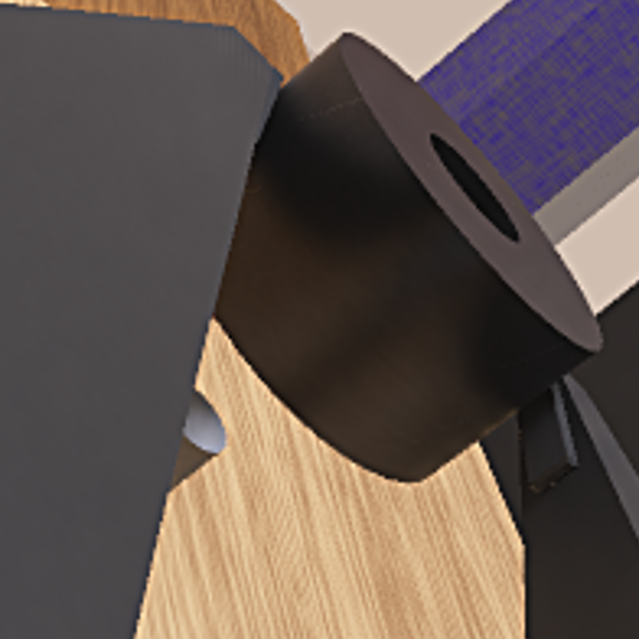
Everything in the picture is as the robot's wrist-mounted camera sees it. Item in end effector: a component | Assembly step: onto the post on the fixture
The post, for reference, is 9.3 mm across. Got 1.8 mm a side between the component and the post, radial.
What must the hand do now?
It's lined up and straight, so push it straight on.
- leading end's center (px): [309, 322]
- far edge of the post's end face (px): [209, 401]
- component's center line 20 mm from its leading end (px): [468, 193]
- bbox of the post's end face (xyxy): [159, 376, 226, 452]
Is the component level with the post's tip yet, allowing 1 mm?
no
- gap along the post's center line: 16 mm
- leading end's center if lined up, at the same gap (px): [307, 321]
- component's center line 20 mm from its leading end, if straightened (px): [466, 191]
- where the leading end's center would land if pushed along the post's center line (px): [196, 415]
